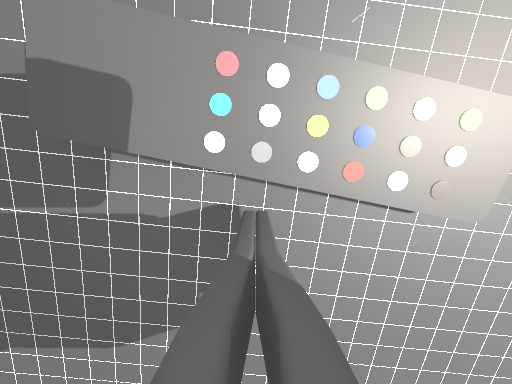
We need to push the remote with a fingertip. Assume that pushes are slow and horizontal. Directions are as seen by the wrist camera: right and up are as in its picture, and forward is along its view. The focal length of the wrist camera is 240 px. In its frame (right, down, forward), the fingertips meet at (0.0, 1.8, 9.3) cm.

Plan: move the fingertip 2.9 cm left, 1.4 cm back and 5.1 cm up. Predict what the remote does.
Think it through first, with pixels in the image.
The push goes from (255, 238) to (168, 93).
In the image, it goes mostly up.
The center of mass is at (279, 119).
The push's line passes left of the center of mass.
Pushing up, left of the center of mass, turns it clockwise.
Answer: It slides, and turns clockwise by about 20° (seen from above).

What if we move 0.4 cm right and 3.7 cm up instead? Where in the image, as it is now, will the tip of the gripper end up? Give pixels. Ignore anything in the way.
(265, 142)

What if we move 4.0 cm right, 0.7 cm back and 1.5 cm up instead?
(368, 199)

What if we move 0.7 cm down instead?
(255, 257)

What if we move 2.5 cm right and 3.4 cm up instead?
(319, 150)
